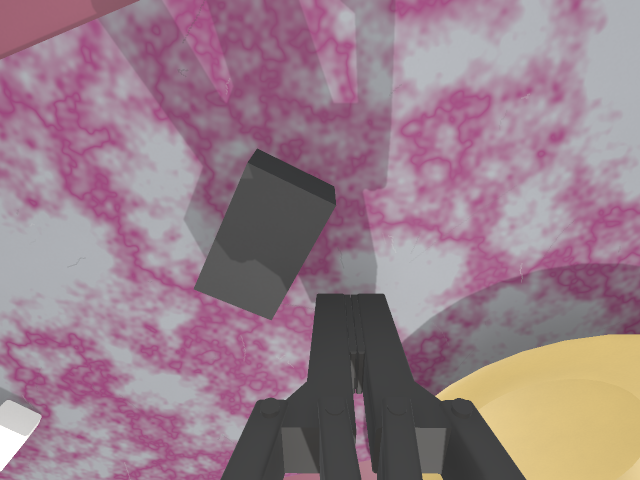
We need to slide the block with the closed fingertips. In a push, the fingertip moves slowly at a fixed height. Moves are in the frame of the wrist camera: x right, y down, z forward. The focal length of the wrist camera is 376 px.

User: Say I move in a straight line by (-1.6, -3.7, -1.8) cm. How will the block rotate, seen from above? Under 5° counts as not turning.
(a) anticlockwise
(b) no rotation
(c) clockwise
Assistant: a

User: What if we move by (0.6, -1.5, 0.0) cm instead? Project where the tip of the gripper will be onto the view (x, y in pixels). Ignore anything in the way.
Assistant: (365, 270)
